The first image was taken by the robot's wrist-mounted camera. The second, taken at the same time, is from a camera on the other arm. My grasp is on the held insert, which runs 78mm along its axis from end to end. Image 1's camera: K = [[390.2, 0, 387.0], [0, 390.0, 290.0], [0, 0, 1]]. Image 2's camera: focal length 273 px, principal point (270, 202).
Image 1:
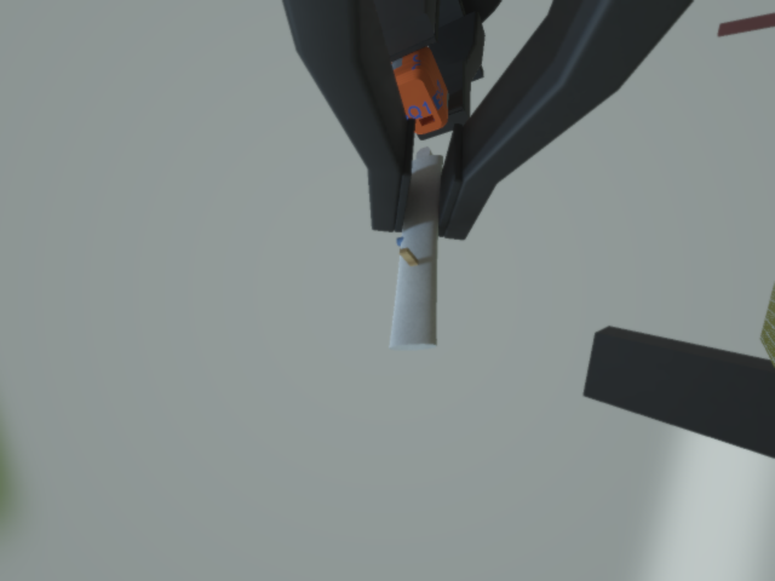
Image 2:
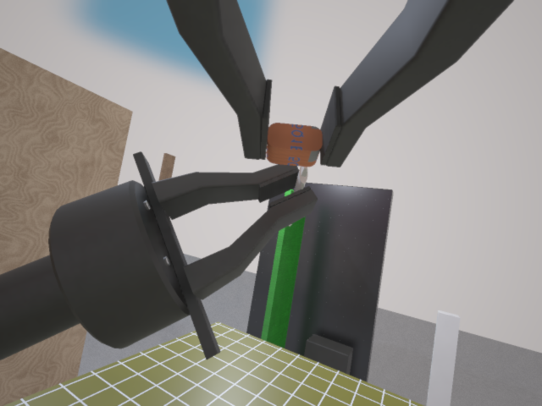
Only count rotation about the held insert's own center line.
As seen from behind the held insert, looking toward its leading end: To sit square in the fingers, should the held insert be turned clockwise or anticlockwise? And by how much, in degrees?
31 deg clockwise
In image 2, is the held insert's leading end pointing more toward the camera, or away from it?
toward
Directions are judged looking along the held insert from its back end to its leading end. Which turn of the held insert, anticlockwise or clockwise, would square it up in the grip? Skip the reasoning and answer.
clockwise
